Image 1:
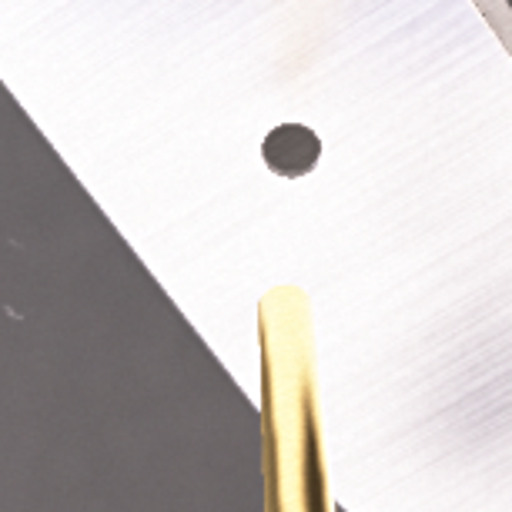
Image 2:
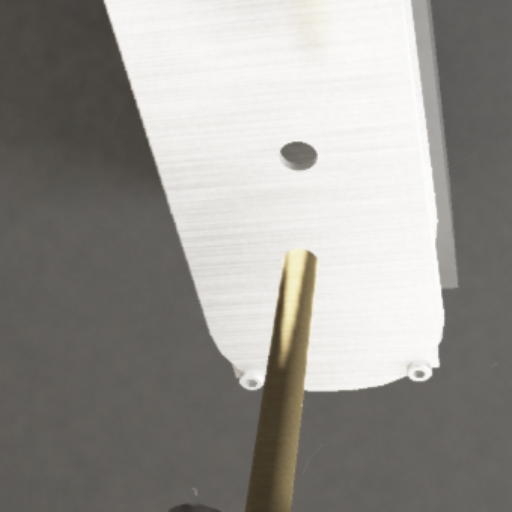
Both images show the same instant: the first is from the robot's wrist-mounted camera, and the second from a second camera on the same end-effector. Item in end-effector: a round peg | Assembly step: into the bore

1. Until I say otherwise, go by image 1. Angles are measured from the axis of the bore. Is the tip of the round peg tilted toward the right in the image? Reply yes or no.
no

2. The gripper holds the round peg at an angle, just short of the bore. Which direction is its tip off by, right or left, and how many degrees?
Left, 2.9 degrees

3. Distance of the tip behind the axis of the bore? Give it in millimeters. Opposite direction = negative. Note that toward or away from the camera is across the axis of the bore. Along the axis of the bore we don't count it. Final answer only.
3.3

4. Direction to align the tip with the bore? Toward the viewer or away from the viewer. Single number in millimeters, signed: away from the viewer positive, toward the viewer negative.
-3.3

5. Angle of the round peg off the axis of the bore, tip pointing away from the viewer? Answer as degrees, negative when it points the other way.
0.0
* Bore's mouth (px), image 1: [291, 150]
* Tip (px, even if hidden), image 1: [285, 306]
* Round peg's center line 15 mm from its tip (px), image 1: [292, 403]
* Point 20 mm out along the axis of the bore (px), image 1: [289, 247]
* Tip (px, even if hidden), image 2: [300, 258]
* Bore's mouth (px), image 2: [298, 156]
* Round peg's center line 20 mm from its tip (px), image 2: [285, 377]
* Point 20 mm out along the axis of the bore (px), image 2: [290, 250]
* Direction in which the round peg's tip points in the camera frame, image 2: [0.12, -0.59, 0.80]
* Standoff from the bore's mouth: 24.3 mm
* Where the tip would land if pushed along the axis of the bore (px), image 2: [308, 142]
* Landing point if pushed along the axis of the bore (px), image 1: [289, 181]

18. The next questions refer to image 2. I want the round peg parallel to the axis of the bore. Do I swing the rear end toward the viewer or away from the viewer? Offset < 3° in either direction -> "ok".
ok
